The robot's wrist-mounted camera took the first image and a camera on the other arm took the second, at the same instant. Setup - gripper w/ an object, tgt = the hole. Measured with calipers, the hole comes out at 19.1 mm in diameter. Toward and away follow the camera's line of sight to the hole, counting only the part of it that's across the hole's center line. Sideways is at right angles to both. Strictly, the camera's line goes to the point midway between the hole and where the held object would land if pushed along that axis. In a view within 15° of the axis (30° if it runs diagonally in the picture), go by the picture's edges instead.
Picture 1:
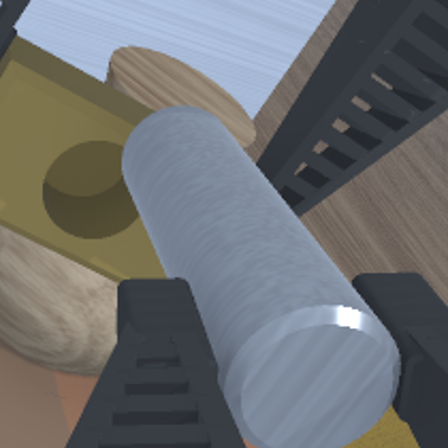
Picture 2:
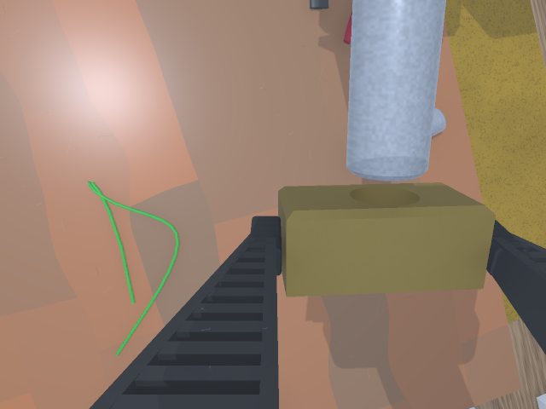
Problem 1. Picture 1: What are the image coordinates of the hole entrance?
[95, 191]
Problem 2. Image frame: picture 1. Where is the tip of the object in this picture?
[175, 156]
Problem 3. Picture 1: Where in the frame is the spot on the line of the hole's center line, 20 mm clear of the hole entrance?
[110, 239]
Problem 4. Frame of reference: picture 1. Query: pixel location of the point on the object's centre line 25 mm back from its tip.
[212, 217]
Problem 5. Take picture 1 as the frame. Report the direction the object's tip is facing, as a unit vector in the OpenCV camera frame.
[-0.07, -0.42, 0.90]
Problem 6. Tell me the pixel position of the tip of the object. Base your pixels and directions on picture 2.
[385, 172]
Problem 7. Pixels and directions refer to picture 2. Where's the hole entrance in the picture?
[383, 195]
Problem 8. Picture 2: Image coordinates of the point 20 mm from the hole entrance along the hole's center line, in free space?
[389, 123]
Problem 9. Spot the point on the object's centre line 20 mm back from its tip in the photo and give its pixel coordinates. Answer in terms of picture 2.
[392, 84]
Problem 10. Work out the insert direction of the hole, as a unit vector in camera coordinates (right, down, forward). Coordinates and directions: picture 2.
[0.01, 0.95, 0.30]
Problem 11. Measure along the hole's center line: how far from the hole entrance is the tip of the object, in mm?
10.0 mm
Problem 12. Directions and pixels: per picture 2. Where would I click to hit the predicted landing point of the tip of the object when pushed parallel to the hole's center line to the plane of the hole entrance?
[382, 212]
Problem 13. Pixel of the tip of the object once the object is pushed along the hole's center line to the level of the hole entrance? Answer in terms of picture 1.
[164, 136]
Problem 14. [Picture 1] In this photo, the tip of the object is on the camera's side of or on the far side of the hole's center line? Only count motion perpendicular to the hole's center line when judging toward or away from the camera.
Camera's side
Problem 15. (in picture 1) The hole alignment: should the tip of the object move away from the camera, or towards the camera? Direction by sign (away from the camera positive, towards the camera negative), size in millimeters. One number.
4.7
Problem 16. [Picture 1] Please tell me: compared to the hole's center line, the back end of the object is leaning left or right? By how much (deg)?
1.3 deg right
